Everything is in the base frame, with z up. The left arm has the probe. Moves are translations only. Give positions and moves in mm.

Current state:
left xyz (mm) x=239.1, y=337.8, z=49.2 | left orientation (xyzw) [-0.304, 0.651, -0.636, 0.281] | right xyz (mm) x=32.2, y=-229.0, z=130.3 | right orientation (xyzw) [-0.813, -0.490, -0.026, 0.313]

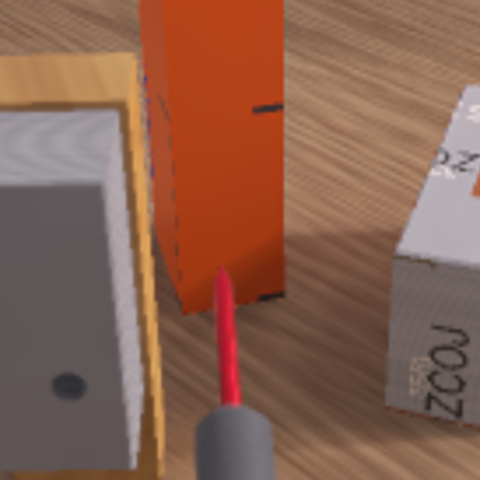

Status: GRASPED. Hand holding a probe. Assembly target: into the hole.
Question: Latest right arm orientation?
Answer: [-0.813, -0.490, -0.026, 0.313]
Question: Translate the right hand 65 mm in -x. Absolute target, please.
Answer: x=-32.8, y=-229.0, z=130.3
